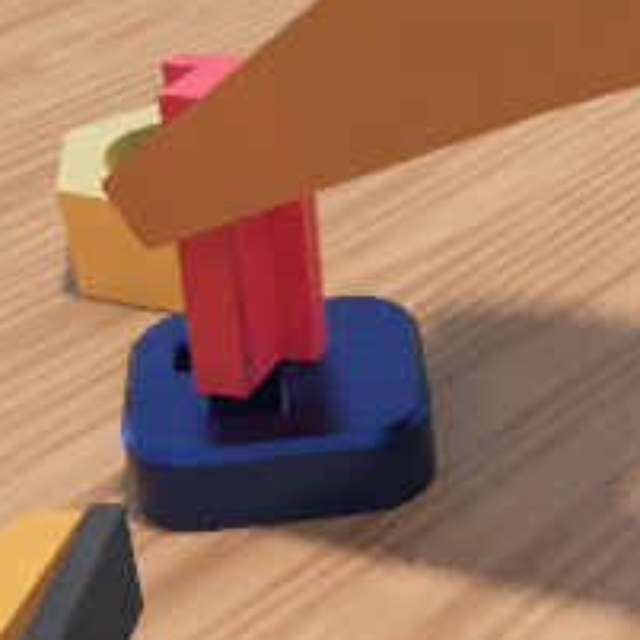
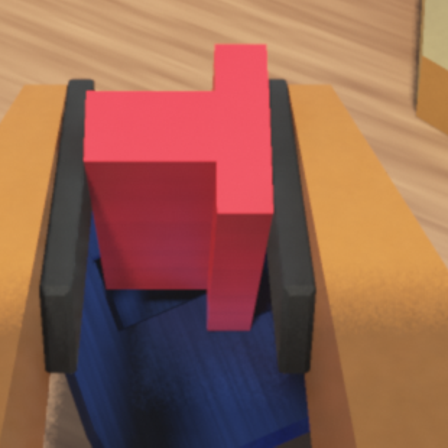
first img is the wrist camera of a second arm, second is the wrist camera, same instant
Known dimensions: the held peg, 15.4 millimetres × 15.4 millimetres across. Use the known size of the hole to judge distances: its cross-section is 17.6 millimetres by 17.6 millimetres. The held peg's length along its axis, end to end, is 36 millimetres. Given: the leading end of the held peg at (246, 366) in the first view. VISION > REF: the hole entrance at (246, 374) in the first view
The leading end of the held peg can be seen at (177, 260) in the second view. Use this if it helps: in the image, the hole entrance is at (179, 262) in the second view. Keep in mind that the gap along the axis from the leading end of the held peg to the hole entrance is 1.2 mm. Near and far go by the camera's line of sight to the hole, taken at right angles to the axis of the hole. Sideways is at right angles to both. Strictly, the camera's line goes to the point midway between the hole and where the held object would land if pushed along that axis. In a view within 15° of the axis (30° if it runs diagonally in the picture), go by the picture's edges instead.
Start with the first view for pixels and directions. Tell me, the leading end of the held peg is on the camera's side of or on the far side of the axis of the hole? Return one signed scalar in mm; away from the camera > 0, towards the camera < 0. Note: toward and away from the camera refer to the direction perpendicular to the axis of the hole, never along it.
-0.2

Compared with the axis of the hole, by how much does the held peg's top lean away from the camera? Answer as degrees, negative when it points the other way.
7

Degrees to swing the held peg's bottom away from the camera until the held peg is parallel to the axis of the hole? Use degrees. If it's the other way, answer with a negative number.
7

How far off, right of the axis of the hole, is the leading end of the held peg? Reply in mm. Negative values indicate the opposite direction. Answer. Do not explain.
0.1

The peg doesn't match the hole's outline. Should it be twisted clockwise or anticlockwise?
anticlockwise

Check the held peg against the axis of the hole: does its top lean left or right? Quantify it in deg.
3° right

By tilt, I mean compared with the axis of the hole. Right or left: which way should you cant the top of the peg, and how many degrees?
Left, 3 degrees
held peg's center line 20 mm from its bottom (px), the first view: (229, 212)
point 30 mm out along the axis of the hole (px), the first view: (208, 151)
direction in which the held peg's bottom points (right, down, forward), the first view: [-0.01, 0.87, 0.50]
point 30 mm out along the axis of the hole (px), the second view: (137, 160)
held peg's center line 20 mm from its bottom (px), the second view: (177, 195)
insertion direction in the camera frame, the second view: [0.13, 0.45, 0.88]
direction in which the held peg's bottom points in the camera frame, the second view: [0.00, 0.46, 0.89]
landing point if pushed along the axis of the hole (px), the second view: (178, 264)
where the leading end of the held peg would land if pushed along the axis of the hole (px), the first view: (247, 374)
